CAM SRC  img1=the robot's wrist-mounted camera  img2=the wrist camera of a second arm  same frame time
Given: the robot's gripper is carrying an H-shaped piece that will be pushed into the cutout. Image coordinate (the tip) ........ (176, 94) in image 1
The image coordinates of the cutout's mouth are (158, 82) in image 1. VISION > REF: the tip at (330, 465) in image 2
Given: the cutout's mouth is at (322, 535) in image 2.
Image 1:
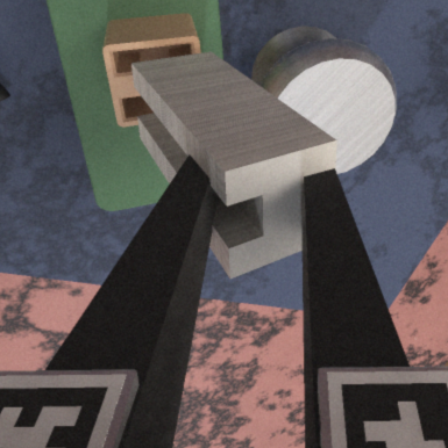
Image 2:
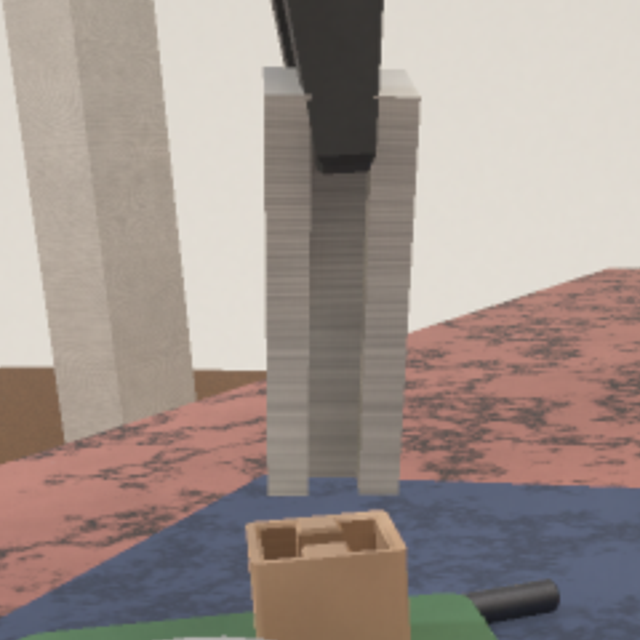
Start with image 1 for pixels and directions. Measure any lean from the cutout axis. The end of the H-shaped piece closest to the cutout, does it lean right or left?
It leans left.

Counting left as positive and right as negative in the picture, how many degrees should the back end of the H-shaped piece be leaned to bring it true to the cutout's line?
14°

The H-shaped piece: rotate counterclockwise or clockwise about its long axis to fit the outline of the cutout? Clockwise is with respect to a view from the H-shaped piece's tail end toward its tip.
counterclockwise

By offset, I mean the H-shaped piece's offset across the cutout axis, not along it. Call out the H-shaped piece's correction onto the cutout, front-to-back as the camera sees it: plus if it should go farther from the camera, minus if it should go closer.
+2.5 mm

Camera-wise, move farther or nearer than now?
Farther

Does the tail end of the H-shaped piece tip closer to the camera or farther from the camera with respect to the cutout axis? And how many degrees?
4 degrees closer

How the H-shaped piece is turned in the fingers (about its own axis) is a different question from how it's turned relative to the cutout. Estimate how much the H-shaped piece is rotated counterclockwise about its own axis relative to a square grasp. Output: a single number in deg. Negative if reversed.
1
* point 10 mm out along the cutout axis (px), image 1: (159, 94)
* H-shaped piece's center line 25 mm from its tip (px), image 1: (202, 122)
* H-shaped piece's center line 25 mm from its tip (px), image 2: (332, 351)
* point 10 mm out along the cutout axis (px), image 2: (318, 491)
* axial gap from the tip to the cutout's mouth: 16.6 mm
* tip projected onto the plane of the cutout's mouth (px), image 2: (335, 541)
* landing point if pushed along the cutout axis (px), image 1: (172, 74)

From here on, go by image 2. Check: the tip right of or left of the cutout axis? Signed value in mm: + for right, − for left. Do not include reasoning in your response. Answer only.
2.8

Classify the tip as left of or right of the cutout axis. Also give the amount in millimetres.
2.8 mm right
